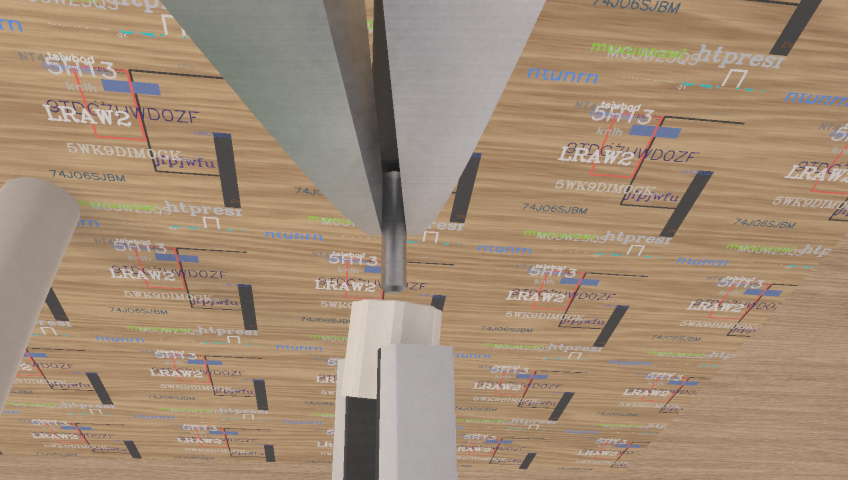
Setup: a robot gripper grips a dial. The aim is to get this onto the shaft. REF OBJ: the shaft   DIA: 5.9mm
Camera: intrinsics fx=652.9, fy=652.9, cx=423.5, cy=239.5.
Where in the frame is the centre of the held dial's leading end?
(397, 306)
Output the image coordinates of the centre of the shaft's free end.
(393, 292)
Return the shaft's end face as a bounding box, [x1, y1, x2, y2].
[385, 291, 401, 294]
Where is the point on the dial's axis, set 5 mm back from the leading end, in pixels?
(394, 328)
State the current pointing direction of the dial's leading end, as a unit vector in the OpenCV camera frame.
[0.09, -0.97, 0.23]
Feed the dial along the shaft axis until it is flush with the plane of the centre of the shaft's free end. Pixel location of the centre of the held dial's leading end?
(397, 291)
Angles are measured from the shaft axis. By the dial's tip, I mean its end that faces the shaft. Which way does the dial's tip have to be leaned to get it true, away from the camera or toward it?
Away
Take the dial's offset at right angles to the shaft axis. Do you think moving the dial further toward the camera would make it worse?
Yes
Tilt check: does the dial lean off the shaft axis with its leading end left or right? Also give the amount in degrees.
5 degrees right
